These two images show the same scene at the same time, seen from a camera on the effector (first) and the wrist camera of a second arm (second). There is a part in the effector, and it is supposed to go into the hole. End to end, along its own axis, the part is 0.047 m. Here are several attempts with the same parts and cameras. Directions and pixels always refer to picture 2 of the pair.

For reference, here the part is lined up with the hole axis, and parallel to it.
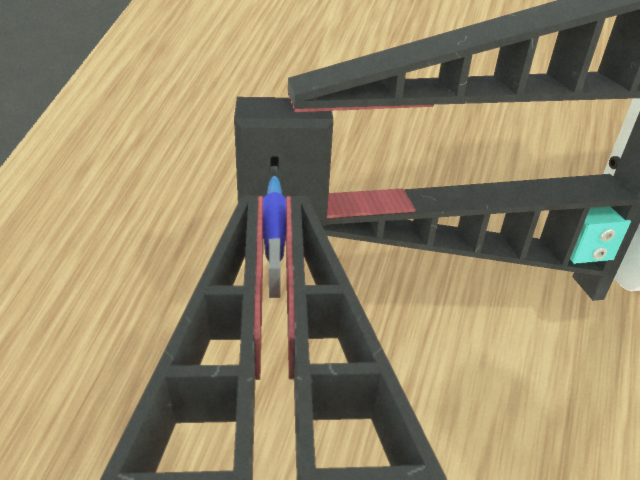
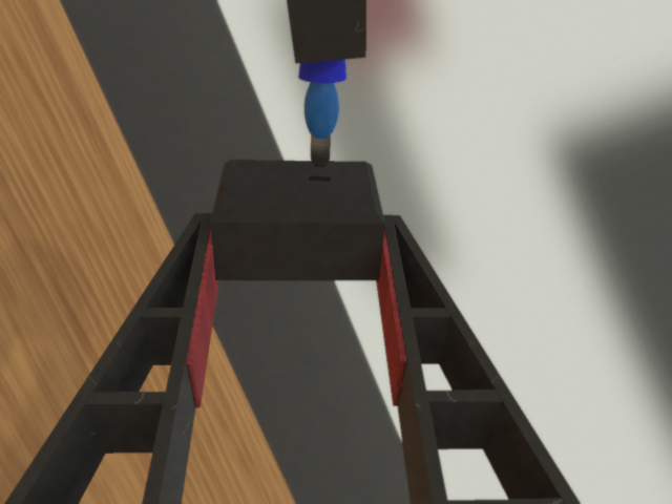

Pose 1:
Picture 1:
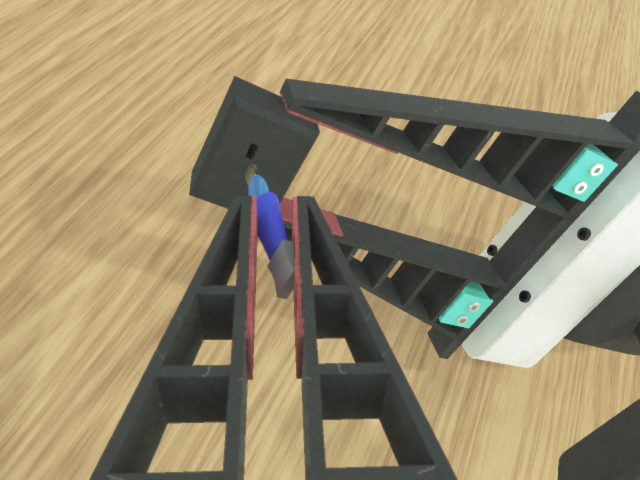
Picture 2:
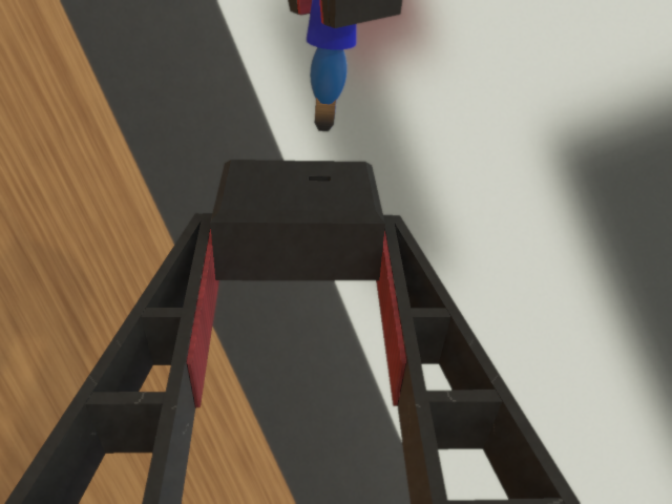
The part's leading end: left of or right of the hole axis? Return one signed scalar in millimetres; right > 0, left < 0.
0.5

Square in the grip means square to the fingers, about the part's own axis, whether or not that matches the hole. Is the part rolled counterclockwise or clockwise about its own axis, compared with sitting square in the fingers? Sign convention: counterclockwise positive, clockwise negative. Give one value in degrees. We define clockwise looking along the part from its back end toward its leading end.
-27.5

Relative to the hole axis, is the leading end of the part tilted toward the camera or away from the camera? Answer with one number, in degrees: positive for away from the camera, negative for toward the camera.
9.1

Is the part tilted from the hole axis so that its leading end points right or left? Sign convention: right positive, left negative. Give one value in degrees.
-2.7

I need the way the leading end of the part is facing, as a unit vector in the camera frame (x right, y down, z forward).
[-0.08, 0.73, 0.68]

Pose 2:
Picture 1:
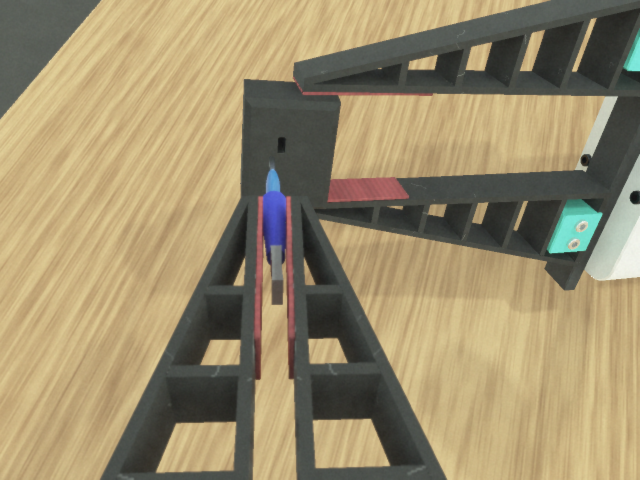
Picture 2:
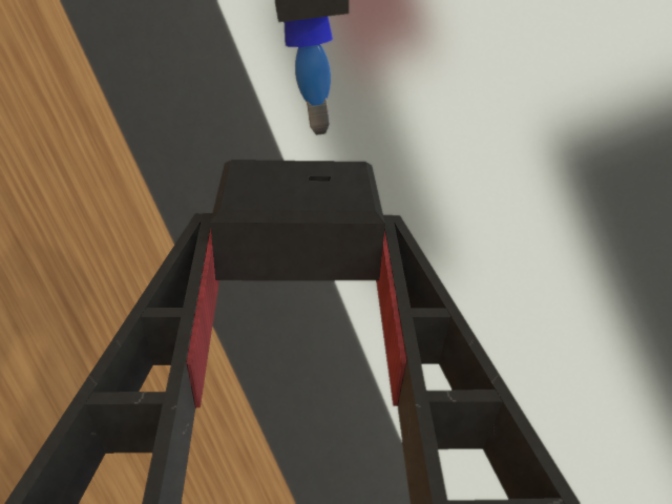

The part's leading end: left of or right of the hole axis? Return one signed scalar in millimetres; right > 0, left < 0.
0.0

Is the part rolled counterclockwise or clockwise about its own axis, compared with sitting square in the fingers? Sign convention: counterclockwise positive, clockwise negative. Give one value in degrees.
-0.4

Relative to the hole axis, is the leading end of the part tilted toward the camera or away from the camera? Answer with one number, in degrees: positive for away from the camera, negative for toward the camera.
-1.2

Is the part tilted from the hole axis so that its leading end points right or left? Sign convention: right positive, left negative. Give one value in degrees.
8.5

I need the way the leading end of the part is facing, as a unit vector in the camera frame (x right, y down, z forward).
[0.12, 0.83, 0.54]

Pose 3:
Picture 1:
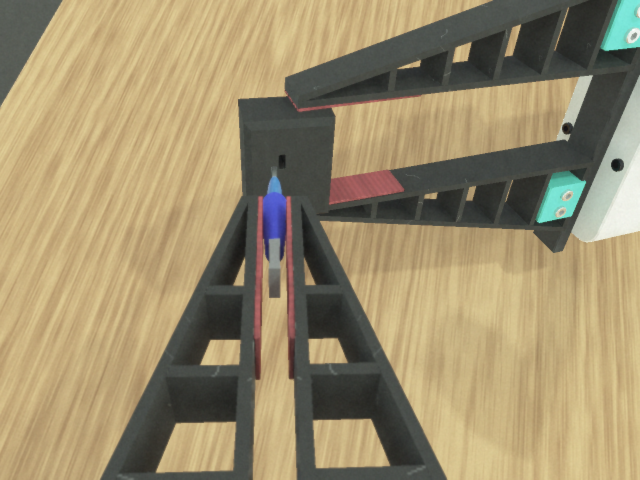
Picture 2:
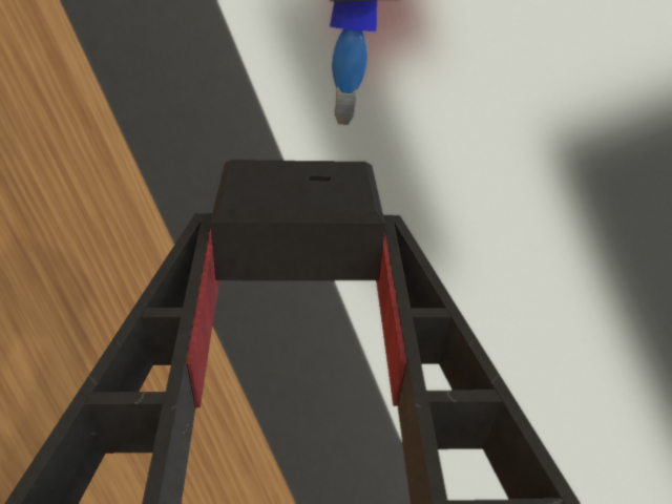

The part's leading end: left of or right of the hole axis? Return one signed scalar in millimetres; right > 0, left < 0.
4.6

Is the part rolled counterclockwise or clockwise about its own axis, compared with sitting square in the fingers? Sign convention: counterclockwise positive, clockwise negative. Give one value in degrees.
0.0

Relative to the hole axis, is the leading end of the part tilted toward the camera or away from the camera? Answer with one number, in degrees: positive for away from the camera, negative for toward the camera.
-9.0

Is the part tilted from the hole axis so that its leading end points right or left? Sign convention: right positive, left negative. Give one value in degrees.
-3.2

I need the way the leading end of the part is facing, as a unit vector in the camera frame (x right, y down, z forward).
[-0.09, 0.90, 0.42]
